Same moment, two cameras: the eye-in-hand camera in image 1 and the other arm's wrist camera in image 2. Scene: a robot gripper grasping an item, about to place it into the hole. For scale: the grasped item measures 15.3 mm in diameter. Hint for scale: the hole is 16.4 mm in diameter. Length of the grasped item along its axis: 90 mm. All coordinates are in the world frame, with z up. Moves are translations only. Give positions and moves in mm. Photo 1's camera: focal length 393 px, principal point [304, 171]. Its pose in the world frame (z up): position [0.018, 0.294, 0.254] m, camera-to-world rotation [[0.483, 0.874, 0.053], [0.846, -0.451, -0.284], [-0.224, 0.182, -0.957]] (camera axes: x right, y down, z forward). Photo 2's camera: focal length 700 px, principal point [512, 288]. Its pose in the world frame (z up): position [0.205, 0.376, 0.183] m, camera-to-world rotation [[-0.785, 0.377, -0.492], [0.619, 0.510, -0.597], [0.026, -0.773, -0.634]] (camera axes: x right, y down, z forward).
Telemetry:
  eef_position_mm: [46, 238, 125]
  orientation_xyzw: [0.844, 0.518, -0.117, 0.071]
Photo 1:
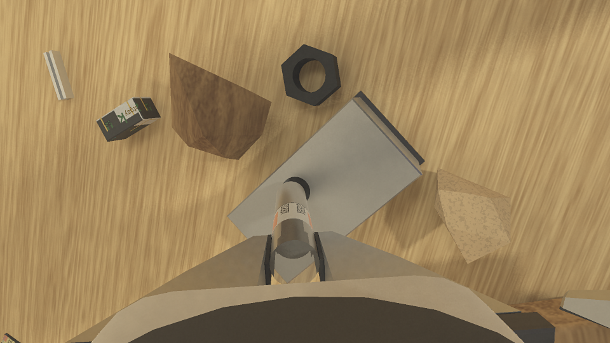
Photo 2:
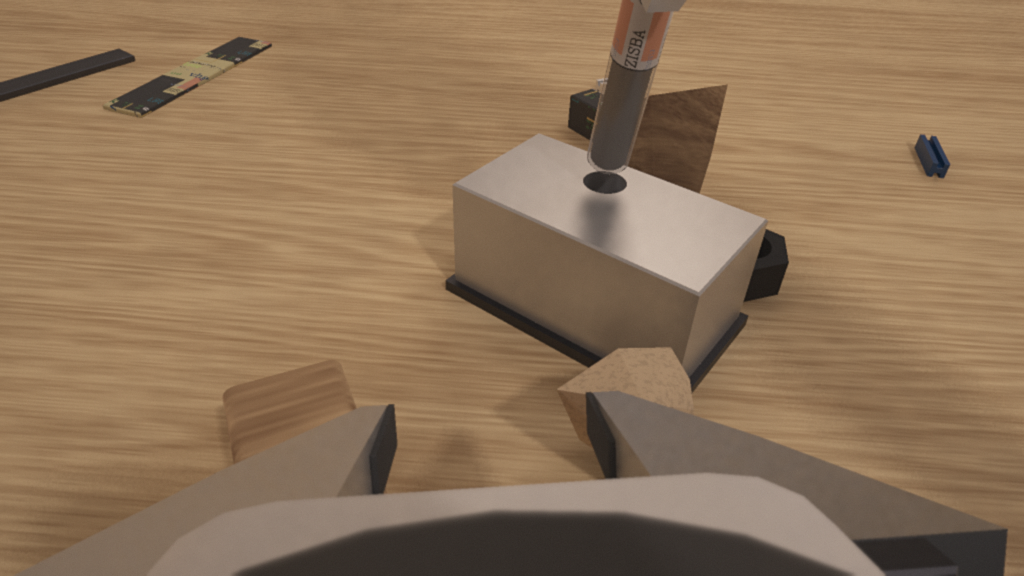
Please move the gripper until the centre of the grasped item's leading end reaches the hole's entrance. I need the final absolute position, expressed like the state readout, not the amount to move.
[46, 238, 116]
